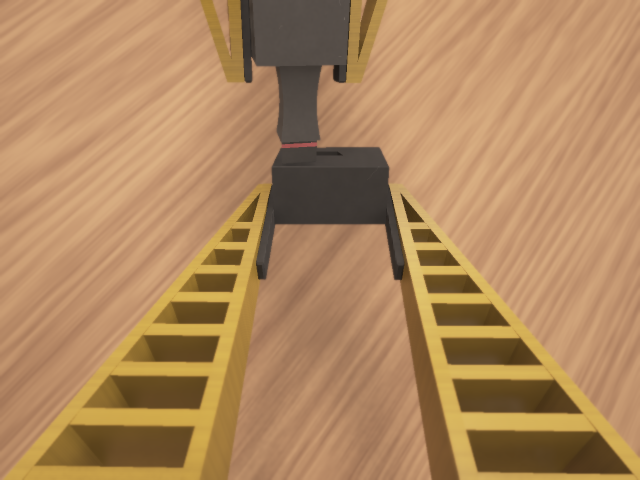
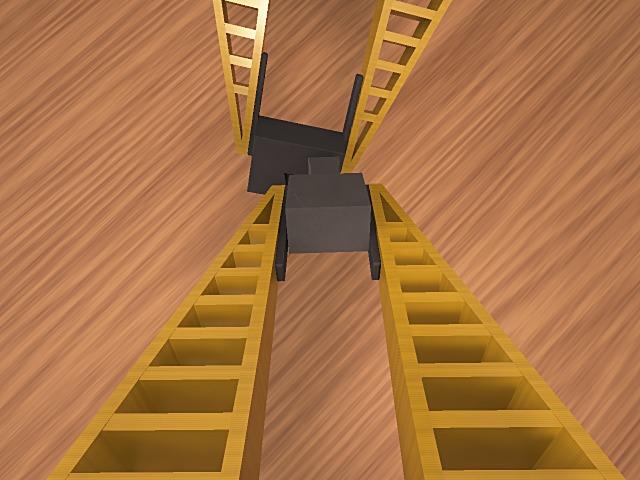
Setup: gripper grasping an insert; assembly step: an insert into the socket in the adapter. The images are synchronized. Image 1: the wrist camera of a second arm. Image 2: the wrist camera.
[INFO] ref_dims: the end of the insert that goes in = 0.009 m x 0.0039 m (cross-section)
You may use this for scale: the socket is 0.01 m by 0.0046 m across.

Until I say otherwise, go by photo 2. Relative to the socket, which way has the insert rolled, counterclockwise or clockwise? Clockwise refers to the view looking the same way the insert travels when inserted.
counterclockwise

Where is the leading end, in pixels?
(323, 162)

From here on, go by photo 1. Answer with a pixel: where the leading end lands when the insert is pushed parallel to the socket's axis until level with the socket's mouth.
(298, 162)

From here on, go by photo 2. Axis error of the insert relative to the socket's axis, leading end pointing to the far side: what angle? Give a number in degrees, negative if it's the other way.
8

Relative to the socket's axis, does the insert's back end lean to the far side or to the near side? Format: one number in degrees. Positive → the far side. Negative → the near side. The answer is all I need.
-8

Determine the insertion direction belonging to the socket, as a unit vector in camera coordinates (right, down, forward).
[-0.03, -0.64, 0.77]

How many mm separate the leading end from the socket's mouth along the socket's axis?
1 mm

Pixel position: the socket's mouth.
(297, 181)

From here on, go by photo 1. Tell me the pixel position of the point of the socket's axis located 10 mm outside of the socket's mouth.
(325, 117)

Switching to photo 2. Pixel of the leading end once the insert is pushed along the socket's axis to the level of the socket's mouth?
(323, 161)

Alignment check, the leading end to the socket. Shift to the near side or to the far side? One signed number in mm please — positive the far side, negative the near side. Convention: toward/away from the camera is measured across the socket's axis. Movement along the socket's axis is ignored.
8

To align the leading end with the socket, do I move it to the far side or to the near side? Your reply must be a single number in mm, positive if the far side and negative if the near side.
8

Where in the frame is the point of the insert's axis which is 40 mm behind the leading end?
(328, 223)

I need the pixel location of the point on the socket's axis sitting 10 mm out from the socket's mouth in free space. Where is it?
(296, 197)

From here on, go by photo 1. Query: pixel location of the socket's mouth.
(325, 153)

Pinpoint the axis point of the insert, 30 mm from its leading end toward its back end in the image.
(297, 33)

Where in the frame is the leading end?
(298, 160)

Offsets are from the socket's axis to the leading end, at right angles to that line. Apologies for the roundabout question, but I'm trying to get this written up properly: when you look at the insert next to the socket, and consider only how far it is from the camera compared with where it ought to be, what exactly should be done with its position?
Move it farther from the camera
